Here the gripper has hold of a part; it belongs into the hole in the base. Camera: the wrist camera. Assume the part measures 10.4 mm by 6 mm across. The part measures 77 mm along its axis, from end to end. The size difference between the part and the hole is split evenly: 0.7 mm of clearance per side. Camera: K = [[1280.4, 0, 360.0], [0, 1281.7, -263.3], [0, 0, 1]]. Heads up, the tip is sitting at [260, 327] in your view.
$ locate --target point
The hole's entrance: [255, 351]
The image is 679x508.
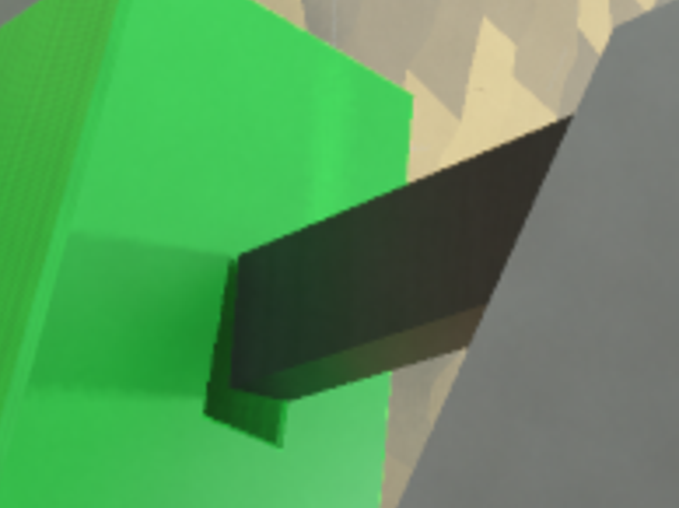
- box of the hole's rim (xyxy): [205, 263, 299, 443]
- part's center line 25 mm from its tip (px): [476, 249]
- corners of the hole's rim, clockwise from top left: [232, 263], [299, 295], [279, 443], [205, 413]
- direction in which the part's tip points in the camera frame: [-0.67, 0.49, 0.57]
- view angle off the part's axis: 40°
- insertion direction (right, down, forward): [-0.67, 0.48, 0.56]
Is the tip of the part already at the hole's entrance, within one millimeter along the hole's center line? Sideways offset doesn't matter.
yes
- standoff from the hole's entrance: 0.2 mm
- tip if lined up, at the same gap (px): [256, 351]
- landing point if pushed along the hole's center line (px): [259, 328]
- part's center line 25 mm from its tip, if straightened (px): [478, 250]
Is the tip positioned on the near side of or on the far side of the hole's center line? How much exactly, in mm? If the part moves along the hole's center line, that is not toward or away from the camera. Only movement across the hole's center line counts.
far side, 1.1 mm
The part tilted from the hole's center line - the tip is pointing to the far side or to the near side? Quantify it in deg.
0°
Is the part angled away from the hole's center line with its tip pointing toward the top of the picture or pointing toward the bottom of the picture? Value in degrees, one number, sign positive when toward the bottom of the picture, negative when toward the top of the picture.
0
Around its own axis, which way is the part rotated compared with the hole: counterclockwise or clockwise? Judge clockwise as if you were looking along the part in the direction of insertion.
counterclockwise
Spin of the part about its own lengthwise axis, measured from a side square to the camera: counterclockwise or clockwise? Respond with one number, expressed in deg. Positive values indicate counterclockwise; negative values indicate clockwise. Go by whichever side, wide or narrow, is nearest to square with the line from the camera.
-26
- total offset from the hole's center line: 1.9 mm
